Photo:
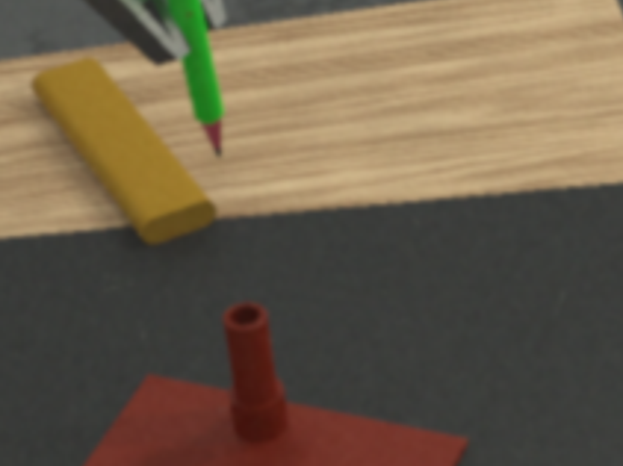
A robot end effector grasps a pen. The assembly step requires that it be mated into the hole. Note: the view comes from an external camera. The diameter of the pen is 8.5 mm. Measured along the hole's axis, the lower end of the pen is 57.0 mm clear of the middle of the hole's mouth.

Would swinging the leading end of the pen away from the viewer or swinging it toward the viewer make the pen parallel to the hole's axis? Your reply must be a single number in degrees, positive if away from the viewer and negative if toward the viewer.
-16
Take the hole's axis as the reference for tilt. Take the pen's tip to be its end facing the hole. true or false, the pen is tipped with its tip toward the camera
false
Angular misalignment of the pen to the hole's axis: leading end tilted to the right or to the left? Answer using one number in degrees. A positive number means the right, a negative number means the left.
3
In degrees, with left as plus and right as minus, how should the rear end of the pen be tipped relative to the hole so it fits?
-3°
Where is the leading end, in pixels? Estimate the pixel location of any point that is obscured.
(219, 156)
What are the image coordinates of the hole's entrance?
(244, 315)
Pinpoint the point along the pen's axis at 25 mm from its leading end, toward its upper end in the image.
(205, 98)
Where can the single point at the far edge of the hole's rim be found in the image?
(243, 305)
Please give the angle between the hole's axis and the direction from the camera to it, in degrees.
52
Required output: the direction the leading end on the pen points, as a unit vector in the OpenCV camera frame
[0.10, 0.54, 0.84]
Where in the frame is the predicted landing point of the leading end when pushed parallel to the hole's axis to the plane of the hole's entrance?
(242, 314)
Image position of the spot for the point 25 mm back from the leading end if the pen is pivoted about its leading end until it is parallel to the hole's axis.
(208, 81)
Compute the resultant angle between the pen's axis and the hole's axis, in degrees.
16
